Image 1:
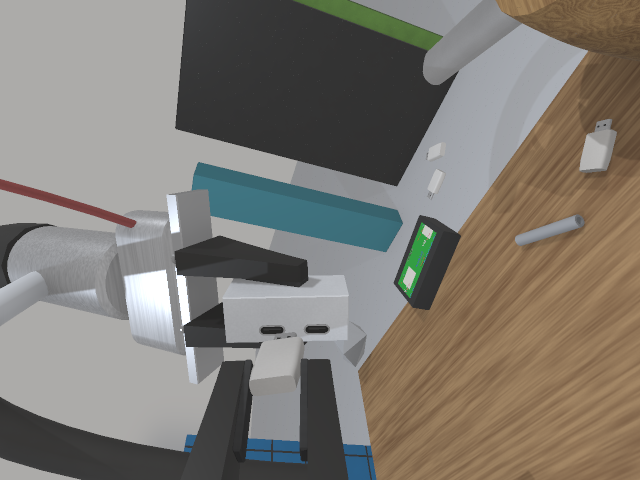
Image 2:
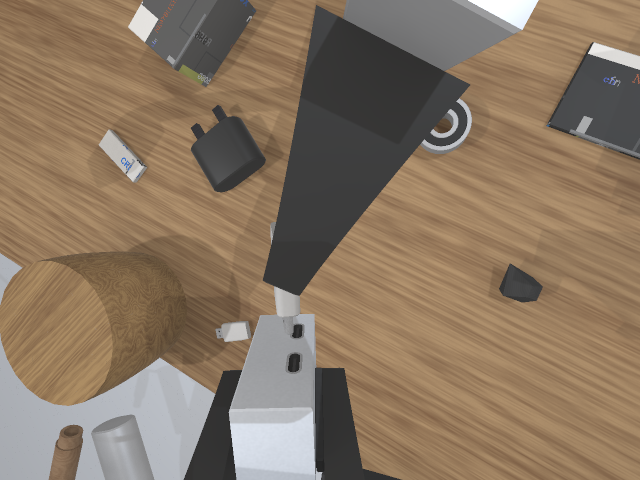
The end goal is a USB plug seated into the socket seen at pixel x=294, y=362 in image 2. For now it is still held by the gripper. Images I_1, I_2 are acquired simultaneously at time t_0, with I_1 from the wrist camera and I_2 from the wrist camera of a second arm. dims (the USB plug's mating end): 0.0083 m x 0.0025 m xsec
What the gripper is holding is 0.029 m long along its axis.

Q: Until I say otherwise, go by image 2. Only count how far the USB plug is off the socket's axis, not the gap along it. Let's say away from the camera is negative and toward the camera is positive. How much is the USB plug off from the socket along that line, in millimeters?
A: -6.0 mm

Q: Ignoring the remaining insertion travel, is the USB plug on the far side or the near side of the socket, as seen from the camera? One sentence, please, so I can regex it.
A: It is on the far side.

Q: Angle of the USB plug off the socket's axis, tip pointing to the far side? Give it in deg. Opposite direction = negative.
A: 4

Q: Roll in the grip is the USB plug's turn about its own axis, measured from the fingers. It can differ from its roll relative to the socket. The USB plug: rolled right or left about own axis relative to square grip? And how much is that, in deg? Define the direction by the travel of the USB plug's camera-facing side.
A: right, 10°

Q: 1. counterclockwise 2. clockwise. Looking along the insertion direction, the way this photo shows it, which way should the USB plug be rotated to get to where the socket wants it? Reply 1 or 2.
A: 2

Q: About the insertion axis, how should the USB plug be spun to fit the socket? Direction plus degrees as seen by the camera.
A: CW 10°
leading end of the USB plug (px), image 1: [285, 335]
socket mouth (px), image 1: [272, 330]
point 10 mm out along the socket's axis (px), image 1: [269, 343]
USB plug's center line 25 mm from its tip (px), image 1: [274, 377]
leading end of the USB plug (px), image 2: [288, 326]
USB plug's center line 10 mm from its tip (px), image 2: [286, 294]
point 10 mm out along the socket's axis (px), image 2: [292, 329]
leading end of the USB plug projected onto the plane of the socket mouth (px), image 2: [289, 350]
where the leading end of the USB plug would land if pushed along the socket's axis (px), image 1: [287, 326]

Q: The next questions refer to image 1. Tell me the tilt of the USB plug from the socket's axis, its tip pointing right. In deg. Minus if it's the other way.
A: 4

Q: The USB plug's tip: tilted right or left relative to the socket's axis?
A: right
